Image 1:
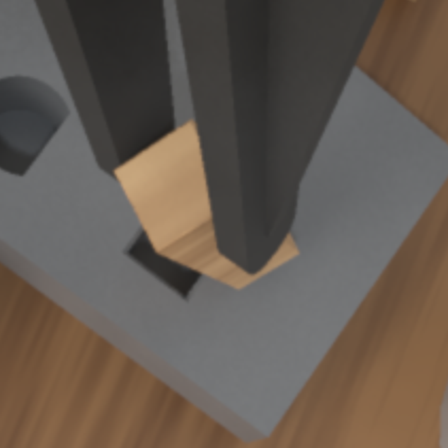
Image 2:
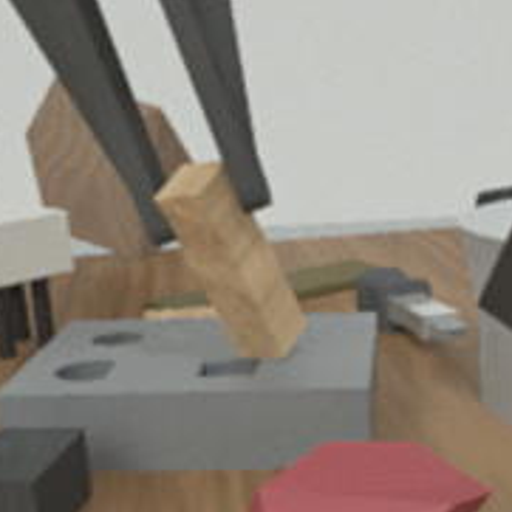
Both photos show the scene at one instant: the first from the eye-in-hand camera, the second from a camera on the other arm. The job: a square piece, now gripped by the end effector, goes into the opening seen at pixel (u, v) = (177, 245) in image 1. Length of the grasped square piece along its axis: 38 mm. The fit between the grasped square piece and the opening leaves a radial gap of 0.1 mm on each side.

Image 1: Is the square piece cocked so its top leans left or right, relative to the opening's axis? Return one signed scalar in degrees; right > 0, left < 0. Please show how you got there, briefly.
Tip at (253, 240)
30 mm back along its center line: (194, 200)
If it were straight, that would be at (310, 174)
The difference has a component of 110.3 px left
At about 8.28 px/mm, that's 110.3 / 8.28 = 13.3 mm
Its top leans asin(13.3 / 30) = 26° that way, so its tip points right
=> -26
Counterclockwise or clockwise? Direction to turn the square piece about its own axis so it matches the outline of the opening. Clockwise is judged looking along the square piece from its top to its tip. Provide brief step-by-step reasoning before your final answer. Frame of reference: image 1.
Across its tip, its midline runs from (223, 258) to (283, 221)
Matched to the opening, that would run from (233, 270) to (273, 209)
So it's rolled about 26° clockwise
=> Counterclockwise
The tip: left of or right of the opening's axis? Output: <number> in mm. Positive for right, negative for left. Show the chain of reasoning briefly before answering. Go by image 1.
Tip at (253, 240), opening at (177, 245)
Gap along the axis ≈ 2.9 mm
Pushed straight in, it lands at (248, 245)
Its miss has a component of 71.1 px right
Scale that way ≈ 6.62 px/mm
Offset = 71.1 / 6.62 = 10.7 mm
=> 10.7
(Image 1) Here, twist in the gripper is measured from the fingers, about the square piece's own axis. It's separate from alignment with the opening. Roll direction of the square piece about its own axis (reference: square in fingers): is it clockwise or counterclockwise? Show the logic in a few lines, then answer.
Across its tip, its midline runs from (223, 258) to (283, 221)
Square in the fingers, that would run from (233, 270) to (273, 209)
So it's rolled about 26° clockwise
=> Clockwise
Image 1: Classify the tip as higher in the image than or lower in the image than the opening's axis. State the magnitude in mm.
0.6 mm higher
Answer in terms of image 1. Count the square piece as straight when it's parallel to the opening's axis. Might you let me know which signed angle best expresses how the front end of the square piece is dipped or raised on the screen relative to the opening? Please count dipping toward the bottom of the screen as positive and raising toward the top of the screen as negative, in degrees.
-5°
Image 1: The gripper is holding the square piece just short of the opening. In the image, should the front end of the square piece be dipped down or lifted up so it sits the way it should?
down
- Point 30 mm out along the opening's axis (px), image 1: (215, 181)
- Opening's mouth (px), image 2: (228, 367)
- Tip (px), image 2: (274, 341)
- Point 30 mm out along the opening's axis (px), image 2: (216, 210)
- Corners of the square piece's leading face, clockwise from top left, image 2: (264, 325), (307, 323), (285, 359), (241, 359)
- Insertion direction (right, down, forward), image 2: [0.06, 0.93, 0.37]
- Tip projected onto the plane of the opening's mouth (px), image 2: (275, 356)
